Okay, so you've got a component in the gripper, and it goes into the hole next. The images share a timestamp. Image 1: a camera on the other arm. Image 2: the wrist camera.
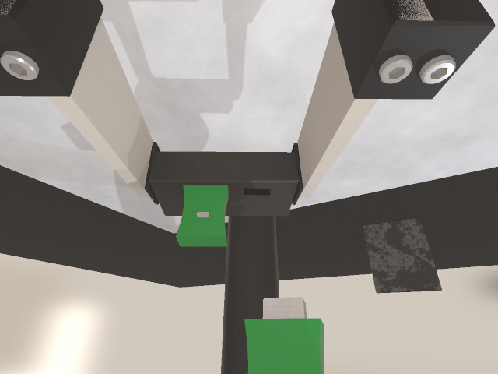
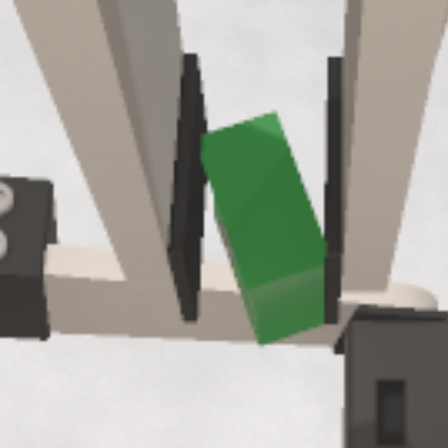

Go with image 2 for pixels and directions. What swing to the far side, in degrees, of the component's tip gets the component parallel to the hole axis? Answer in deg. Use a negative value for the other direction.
-4

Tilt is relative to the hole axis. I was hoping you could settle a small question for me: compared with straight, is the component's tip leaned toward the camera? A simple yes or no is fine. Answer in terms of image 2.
No

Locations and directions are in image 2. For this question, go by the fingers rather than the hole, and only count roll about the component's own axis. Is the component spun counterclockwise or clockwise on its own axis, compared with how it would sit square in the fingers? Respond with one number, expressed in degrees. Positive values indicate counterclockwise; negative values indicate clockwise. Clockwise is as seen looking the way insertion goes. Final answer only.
20

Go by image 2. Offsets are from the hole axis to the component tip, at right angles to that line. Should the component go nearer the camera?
Yes

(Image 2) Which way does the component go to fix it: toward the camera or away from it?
Toward the camera, 1 mm.

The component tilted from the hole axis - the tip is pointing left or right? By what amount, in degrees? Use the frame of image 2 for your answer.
Right, 2 degrees

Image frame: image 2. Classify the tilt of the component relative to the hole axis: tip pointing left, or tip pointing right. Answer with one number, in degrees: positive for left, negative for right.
-2

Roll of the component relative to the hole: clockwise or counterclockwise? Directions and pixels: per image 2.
Counterclockwise

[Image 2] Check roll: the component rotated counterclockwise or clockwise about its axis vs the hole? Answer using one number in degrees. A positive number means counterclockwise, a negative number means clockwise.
20
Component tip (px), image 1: (284, 299)
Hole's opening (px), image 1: (257, 191)
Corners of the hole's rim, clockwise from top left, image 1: (243, 188), (271, 188), (270, 195), (243, 194)
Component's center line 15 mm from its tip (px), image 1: (286, 368)
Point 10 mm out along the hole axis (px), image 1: (258, 212)
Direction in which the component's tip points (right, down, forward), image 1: [0.06, -0.80, 0.60]
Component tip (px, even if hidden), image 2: (273, 281)
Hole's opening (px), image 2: (391, 412)
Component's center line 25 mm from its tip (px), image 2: (263, 208)
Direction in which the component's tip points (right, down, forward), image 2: [0.00, 0.33, 0.94]
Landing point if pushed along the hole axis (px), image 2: (275, 386)
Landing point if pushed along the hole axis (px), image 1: (271, 161)

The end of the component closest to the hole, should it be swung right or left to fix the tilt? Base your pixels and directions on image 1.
It should be swung left.
